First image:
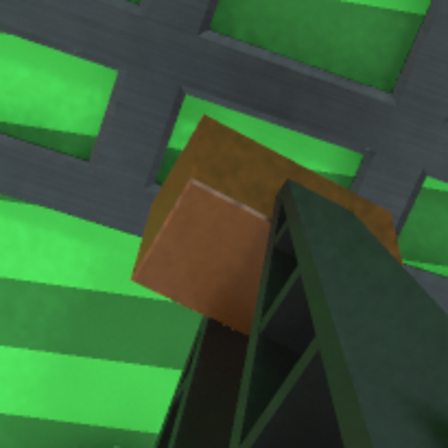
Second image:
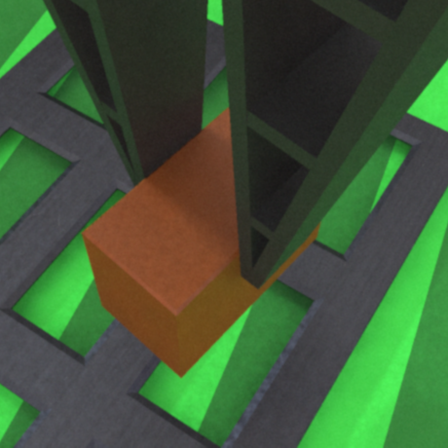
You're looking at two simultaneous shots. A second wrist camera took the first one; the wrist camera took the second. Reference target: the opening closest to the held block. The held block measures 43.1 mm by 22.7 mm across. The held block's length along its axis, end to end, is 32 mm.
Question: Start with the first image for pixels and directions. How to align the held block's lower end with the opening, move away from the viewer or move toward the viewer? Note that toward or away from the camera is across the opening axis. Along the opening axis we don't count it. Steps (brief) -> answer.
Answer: The first image: leading end at (271, 207), opening at (259, 170)
The second image: leading end at (212, 271), opening at (229, 343)
Let g be the gap along the axis, d the offset away from the first image's camera, and s the offset to the right in the first image
s ≈ 2.5 mm
In the first image it looks 7.5 mm out along the axis: 0.39 g + 0.92 d - 0.01 s = 7.5
In the second image it looks 14.8 mm out along the axis: 0.38 g - 0.13 d + 0.91 s = 14.8
Solving: g = 31.2 mm, d = -5.1 mm
Final answer: away
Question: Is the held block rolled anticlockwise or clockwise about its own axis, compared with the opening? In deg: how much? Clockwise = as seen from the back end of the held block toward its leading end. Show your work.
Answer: Across its leading end, its midline runs from (179, 160) to (359, 252)
Matched to the opening, that would run from (173, 174) to (366, 239)
So it's rolled about 9° clockwise
Final answer: 9 degrees clockwise
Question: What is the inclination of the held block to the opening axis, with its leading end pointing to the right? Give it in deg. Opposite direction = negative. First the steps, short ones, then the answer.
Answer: Leading end at (271, 207)
10 mm back along its center line: (270, 229)
If it were straight, that would be at (272, 228)
The difference has a component of 1.3 px to the left
At about 5.14 px/mm, that's 1.3 / 5.14 = 0.3 mm
Its back end leans asin(0.3 / 10) = 2° that way, so its leading end points to the right
Final answer: 2
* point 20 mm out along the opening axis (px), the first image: (259, 206)
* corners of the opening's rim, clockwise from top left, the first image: (185, 95), (365, 156), (327, 241), (154, 184)
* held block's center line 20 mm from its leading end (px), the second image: (213, 225)
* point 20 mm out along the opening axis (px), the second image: (231, 308)
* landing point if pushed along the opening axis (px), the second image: (212, 330)
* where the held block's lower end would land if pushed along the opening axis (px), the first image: (269, 151)
